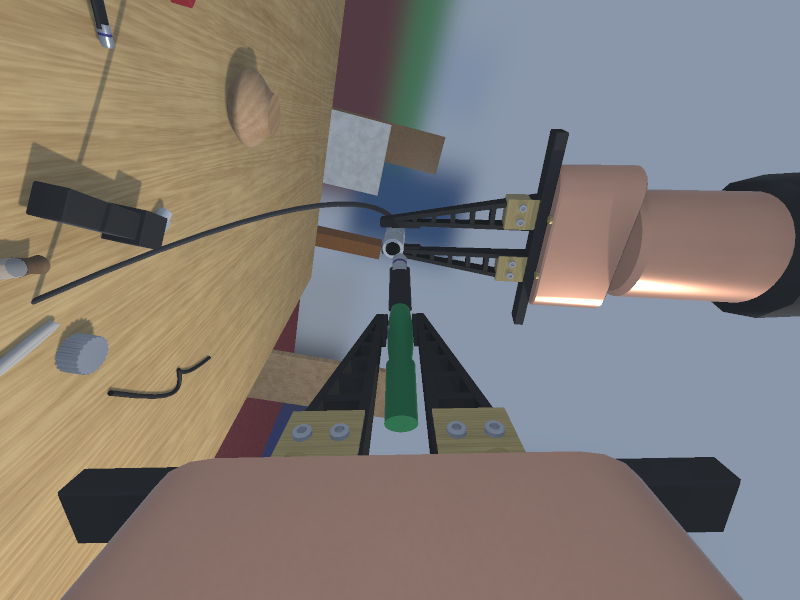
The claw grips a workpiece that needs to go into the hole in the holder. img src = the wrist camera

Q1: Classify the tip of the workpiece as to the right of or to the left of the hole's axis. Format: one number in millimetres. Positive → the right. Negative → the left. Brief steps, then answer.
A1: Tip at (399, 257), hole at (392, 249)
Gap along the axis ≈ 2.9 mm
Pushed straight in, it lands at (399, 254)
Its miss has a component of 7.9 px to the right
Scale that way ≈ 1.75 px/mm
Offset = 7.9 / 1.75 = 4.5 mm
Answer: 4.5

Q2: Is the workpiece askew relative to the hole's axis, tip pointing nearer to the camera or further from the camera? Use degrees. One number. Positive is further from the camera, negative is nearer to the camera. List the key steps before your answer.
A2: Tip at (399, 257)
50 mm back along its center line: (400, 320)
If it were straight, that would be at (393, 310)
The difference has a component of 10.1 px further from the camera
At about 1.77 px/mm, that's 10.1 / 1.77 = 5.7 mm
Its tail end leans asin(5.7 / 50) = 7° that way, so its tip points nearer to the camera
Answer: -7

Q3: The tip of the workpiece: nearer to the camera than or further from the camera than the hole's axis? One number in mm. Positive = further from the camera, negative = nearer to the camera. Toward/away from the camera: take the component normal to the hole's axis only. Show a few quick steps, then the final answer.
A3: Tip at (399, 257), hole at (392, 249)
Gap along the axis ≈ 2.9 mm
Pushed straight in, it lands at (399, 254)
Its miss has a component of 4.9 px further from the camera
Scale that way ≈ 1.57 px/mm
Offset = 4.9 / 1.57 = 3.1 mm
Answer: 3.1

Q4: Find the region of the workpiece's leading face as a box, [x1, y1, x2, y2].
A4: [394, 253, 404, 261]

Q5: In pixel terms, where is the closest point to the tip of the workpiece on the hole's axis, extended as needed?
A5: (392, 251)
